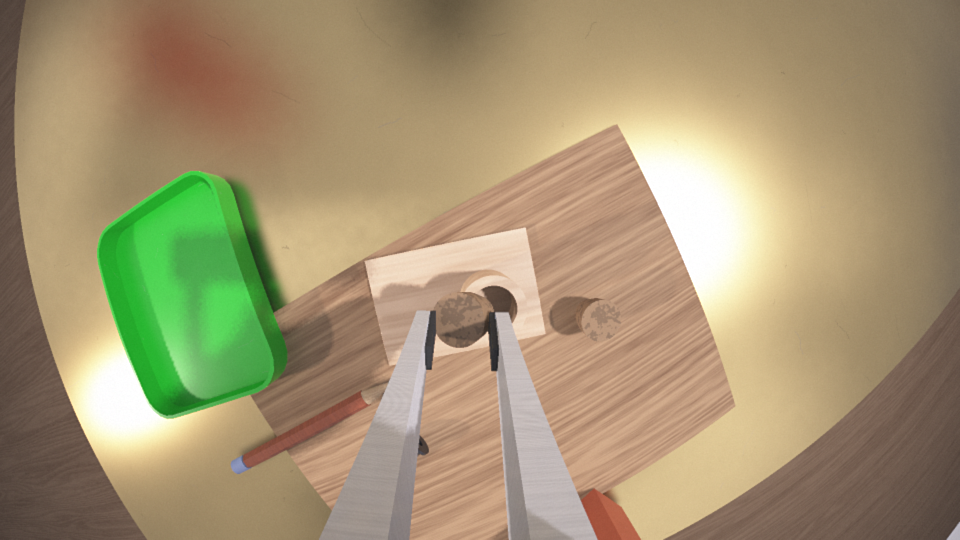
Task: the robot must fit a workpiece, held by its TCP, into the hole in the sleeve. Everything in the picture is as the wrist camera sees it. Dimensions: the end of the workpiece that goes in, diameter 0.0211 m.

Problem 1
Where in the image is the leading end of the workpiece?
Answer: (476, 313)

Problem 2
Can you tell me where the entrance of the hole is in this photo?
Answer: (493, 309)

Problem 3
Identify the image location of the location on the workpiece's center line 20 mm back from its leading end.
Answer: (460, 319)

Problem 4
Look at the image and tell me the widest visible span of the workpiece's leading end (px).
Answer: 37 px

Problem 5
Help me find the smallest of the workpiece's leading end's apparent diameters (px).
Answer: 34 px

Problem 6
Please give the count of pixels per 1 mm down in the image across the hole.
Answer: 2.2

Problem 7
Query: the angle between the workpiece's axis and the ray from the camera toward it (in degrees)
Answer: 20 degrees

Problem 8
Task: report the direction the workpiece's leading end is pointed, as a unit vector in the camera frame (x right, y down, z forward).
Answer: [0.32, -0.02, 0.95]

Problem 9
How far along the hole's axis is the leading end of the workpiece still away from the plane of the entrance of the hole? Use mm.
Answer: Hard to tell when looking along the axis: roughly 0 to 6 mm. A side view would help.

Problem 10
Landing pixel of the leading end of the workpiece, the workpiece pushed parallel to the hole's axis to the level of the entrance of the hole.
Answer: (476, 312)

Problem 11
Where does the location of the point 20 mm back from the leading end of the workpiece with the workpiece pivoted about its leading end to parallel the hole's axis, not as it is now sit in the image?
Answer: (478, 322)

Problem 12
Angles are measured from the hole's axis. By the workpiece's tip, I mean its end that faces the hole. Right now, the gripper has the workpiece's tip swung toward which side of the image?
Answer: Right

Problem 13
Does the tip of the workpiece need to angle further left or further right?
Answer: Further left

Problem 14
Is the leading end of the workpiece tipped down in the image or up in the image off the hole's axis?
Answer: Down

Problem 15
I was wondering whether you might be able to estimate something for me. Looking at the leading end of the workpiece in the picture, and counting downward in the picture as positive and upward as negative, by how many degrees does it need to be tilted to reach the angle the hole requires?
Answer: -3°

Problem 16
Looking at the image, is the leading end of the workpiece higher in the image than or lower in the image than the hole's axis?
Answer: Lower

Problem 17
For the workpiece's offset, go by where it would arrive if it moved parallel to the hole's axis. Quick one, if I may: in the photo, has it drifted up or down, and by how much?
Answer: Down, 1.3 mm
